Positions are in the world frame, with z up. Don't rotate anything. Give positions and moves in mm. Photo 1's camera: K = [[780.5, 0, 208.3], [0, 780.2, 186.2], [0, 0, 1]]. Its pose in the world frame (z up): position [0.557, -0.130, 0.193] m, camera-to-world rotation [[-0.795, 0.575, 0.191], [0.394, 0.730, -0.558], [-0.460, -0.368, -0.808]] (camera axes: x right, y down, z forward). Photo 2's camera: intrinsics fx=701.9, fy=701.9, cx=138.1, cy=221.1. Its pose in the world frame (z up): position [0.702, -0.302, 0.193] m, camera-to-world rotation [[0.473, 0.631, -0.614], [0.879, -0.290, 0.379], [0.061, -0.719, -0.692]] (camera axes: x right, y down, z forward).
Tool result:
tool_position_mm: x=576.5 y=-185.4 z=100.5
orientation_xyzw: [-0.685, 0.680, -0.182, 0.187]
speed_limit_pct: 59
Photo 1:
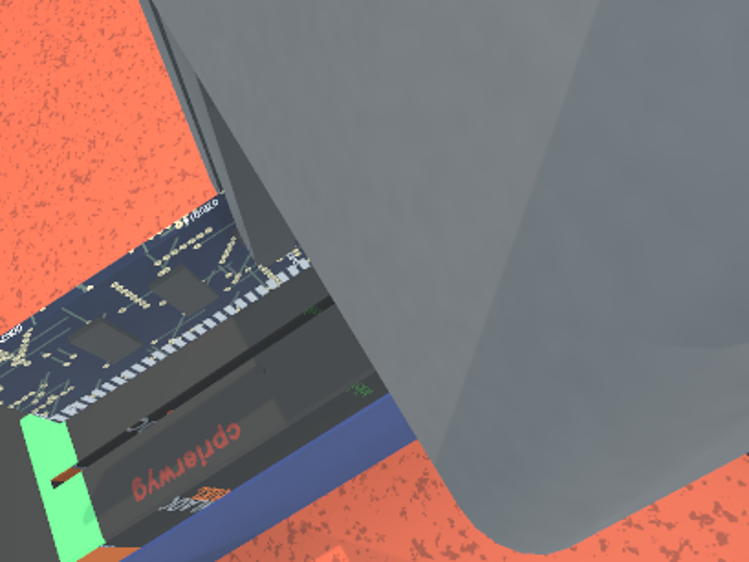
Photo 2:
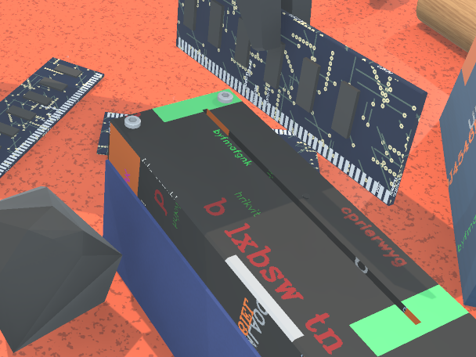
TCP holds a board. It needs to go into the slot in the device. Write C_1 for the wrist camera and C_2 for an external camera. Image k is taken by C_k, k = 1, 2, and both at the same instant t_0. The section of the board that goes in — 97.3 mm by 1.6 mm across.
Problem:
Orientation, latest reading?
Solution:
[-0.685, 0.680, -0.182, 0.187]
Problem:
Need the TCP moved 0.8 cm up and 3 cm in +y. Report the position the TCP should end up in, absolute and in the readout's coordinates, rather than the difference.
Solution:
x=576.5 y=-155.4 z=108.5
